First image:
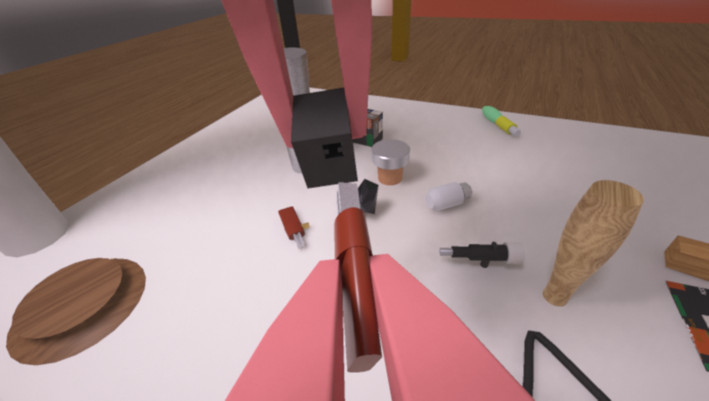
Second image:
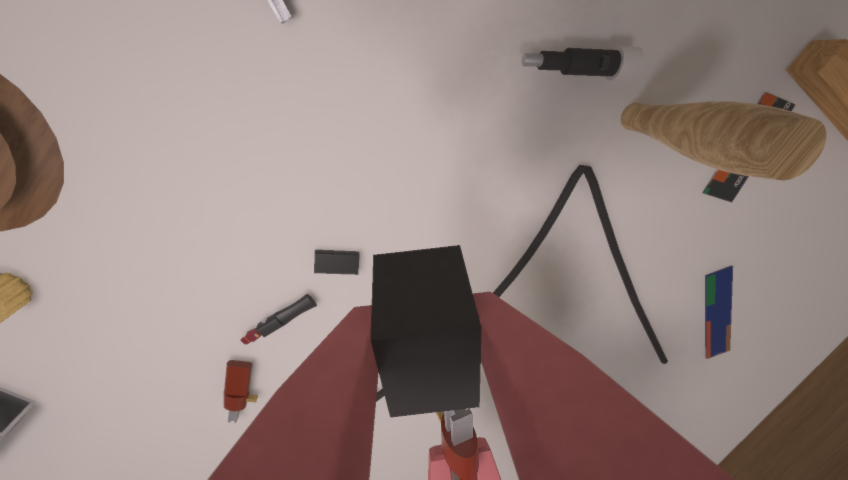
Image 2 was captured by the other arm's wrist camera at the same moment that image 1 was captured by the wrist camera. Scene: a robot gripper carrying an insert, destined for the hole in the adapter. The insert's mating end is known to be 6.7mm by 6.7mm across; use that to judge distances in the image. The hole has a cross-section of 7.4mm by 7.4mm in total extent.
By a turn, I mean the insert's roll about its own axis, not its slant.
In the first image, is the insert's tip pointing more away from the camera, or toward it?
Away
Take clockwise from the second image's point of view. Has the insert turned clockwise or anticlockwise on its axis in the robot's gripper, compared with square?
Anticlockwise
